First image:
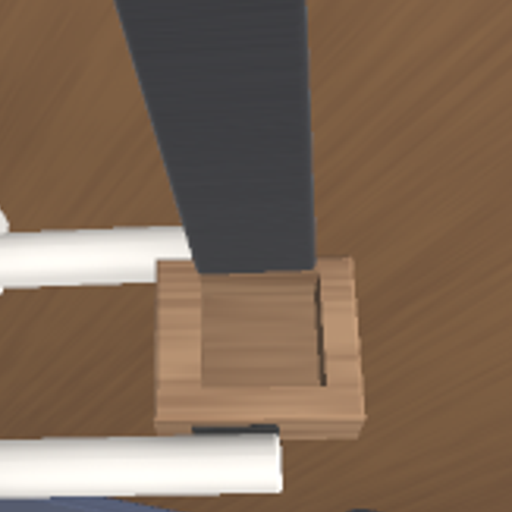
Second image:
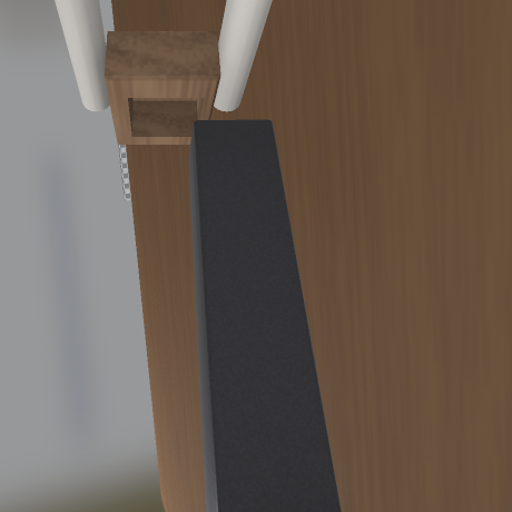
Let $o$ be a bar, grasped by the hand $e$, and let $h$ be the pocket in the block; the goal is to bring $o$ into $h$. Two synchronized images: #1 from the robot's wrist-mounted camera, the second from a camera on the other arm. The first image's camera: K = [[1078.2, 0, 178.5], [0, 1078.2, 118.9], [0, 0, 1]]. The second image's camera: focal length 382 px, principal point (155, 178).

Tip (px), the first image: (254, 217)
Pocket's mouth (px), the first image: (261, 326)
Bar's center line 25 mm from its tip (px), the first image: (247, 173)
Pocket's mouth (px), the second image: (166, 119)
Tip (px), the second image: (227, 141)
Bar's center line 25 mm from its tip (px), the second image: (233, 197)
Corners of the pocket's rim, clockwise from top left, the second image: (127, 97), (206, 97), (198, 136), (132, 136)
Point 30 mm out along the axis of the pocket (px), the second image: (167, 184)
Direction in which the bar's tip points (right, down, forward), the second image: [0.00, -0.89, 0.46]
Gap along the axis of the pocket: 11.7 mm
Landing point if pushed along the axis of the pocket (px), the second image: (225, 117)
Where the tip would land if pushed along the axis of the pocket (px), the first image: (253, 234)
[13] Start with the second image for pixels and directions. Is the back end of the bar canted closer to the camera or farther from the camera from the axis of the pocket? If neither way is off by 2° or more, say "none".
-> Closer
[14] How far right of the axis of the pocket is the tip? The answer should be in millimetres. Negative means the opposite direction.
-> 24.8
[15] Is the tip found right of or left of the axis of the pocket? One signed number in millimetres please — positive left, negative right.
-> -24.8
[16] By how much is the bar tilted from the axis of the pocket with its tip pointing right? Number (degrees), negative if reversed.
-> -1
